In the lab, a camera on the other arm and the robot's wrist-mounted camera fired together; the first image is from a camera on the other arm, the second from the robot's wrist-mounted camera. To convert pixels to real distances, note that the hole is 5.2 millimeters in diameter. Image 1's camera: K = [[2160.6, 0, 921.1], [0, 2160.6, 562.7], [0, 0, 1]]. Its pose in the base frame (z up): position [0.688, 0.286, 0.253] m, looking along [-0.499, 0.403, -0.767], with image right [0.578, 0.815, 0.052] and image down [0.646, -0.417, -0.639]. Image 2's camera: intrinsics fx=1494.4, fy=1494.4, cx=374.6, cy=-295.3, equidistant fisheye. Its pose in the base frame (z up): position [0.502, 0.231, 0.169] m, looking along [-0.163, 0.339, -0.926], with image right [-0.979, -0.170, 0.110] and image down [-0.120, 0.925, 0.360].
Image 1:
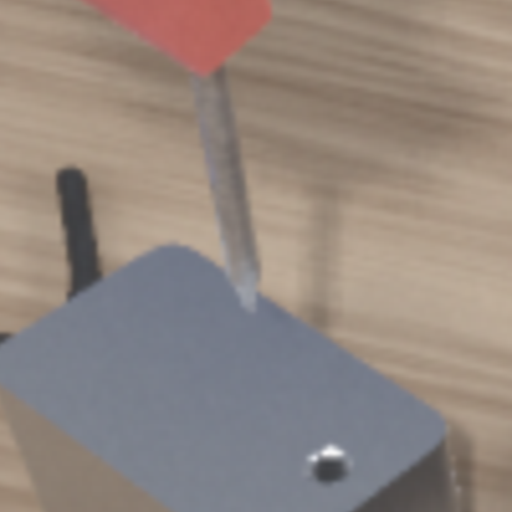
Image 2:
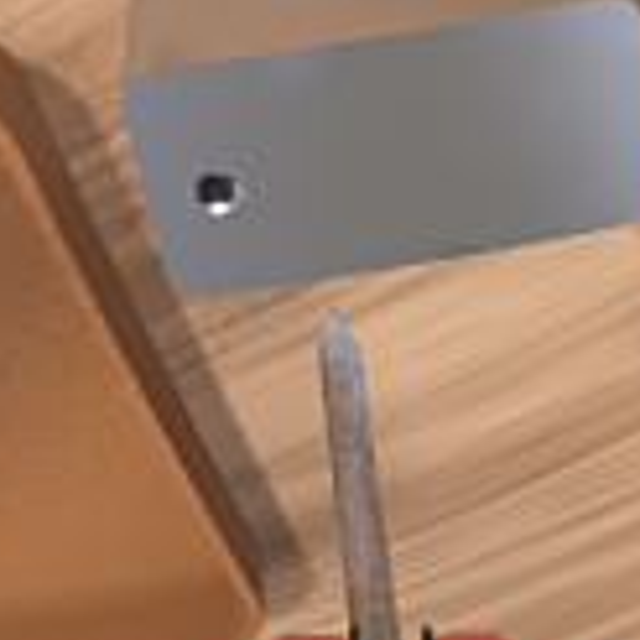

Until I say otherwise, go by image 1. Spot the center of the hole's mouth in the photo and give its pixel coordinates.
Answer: (328,466)
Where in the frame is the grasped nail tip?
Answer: (251,309)
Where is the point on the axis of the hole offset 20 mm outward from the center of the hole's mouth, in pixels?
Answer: (304,361)
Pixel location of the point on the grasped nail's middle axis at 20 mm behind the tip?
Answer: (229,188)
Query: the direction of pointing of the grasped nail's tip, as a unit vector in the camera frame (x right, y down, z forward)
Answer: [-0.09, 0.67, 0.74]
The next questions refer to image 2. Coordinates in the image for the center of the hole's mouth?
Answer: (215,192)
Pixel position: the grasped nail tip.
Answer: (333,307)
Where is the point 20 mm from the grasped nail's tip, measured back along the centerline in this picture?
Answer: (351,452)
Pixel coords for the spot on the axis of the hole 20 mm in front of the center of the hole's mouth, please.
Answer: (220,309)
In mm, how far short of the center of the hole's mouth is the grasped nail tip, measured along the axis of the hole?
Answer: 20 mm
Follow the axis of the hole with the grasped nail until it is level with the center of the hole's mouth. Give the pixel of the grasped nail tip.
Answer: (318,189)
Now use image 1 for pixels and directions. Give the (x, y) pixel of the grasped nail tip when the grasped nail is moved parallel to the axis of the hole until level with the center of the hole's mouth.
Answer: (278,417)
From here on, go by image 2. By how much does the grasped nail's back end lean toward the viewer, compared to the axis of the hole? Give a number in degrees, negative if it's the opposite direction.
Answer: -3
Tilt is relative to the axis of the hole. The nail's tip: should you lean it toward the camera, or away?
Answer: away
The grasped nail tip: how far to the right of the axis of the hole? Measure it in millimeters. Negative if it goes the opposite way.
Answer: +12
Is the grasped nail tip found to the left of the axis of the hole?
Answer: No
